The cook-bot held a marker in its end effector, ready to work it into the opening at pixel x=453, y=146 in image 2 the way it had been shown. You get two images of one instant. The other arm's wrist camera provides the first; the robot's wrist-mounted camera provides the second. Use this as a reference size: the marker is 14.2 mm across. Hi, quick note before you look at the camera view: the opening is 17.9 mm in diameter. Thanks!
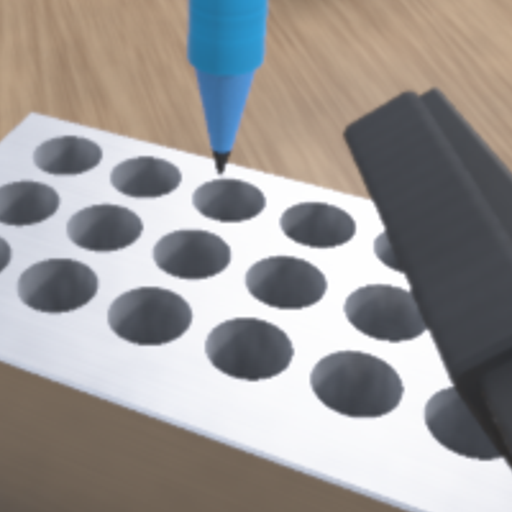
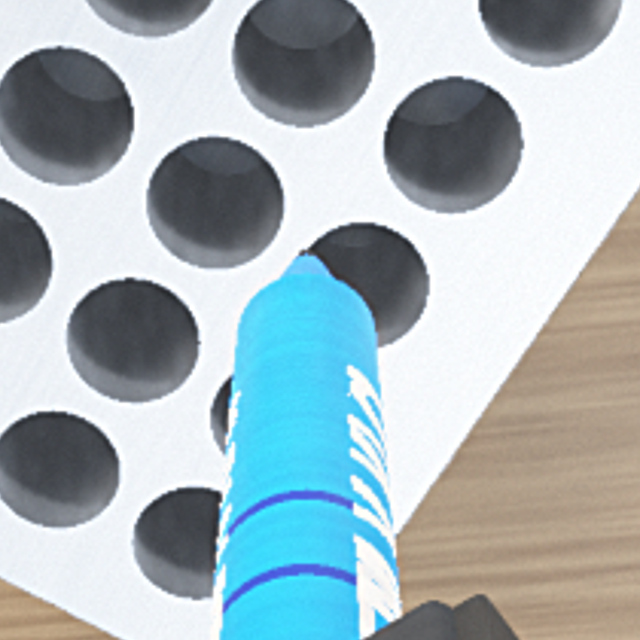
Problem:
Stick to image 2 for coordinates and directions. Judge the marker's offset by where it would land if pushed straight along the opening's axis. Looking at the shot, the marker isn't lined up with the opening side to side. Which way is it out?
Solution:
Left
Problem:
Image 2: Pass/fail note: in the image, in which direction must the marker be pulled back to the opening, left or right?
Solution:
Right
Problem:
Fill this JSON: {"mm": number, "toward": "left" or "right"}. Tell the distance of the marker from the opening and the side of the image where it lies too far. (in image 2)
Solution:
{"mm": 19.1, "toward": "left"}
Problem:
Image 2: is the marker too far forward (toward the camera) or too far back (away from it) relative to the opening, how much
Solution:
too far back, 1.5 mm
